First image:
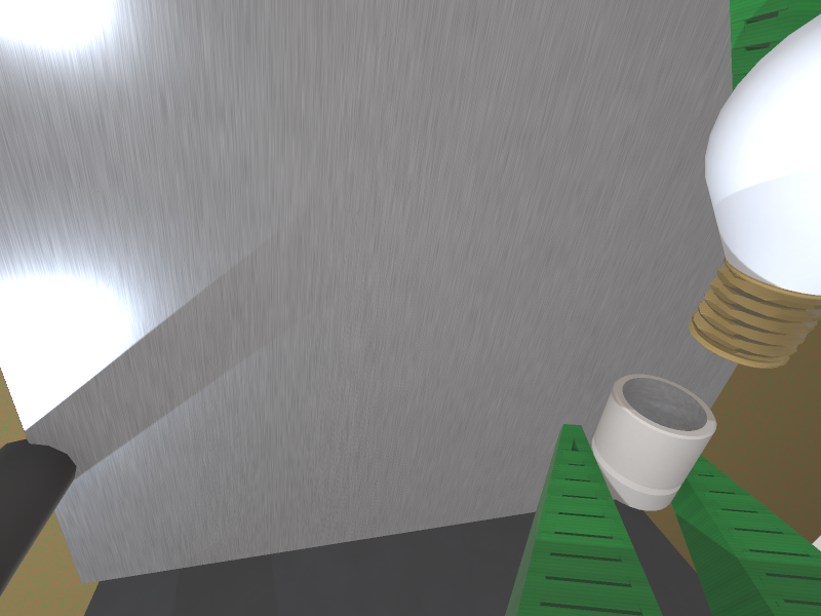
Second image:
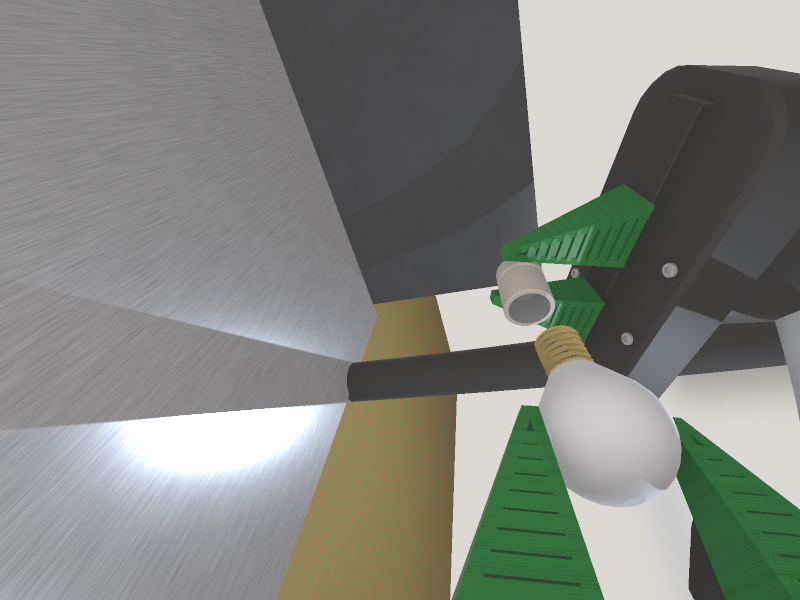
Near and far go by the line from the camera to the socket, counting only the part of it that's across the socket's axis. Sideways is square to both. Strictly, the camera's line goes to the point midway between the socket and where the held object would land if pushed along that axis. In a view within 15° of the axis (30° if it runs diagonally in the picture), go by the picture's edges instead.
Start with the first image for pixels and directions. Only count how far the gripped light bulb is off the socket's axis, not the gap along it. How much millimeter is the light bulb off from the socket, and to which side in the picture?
5.0 mm to the right
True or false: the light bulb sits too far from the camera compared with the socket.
False
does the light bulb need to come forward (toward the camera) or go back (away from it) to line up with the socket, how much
back, 0.8 mm
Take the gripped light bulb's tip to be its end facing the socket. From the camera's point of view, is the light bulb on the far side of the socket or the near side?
The near side
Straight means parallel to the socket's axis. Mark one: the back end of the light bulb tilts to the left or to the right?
right
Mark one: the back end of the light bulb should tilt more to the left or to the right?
left
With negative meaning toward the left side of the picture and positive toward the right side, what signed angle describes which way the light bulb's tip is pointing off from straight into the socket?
-3.5°
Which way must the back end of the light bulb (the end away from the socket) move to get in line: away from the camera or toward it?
Away from the camera
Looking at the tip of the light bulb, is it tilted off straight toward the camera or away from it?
Away
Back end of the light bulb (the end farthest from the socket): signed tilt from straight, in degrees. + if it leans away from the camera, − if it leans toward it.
-4.6°
